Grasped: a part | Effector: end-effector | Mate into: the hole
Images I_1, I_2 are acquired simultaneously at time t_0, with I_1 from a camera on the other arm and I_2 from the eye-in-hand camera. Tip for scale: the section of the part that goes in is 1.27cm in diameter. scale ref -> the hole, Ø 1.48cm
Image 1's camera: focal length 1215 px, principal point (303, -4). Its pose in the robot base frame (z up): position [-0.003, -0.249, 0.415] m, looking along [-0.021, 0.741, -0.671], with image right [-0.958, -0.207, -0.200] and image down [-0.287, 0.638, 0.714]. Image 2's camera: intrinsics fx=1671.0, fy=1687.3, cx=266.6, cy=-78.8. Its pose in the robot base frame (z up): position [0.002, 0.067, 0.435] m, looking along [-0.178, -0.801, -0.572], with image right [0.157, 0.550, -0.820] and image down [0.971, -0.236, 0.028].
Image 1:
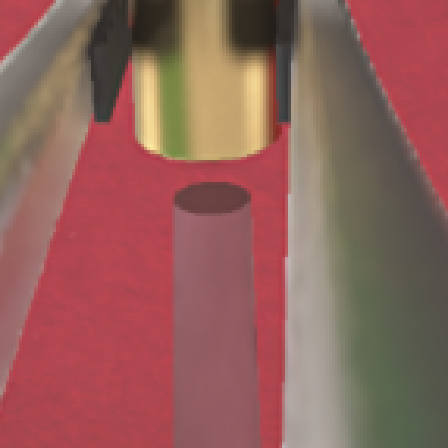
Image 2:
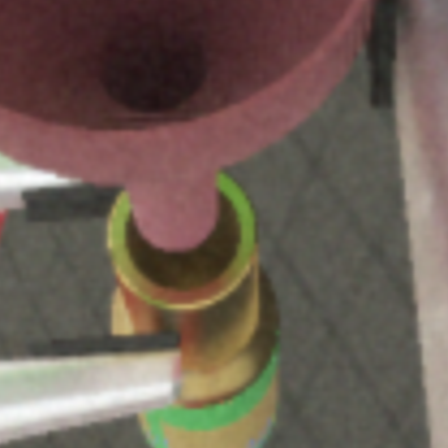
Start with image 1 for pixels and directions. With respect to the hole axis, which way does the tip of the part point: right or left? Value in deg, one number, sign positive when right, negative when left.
0
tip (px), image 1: (212, 197)
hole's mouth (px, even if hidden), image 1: (209, 132)
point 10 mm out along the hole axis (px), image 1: (210, 202)
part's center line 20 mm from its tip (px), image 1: (215, 331)
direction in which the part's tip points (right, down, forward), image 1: [0.00, -0.96, -0.28]
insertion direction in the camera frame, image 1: [0.00, -0.96, -0.28]
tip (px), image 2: (176, 209)
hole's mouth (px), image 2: (182, 232)
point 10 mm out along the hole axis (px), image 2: (179, 208)
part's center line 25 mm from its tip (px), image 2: (165, 139)
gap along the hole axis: 9.1 mm
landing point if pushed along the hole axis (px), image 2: (179, 231)
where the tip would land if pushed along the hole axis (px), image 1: (210, 133)
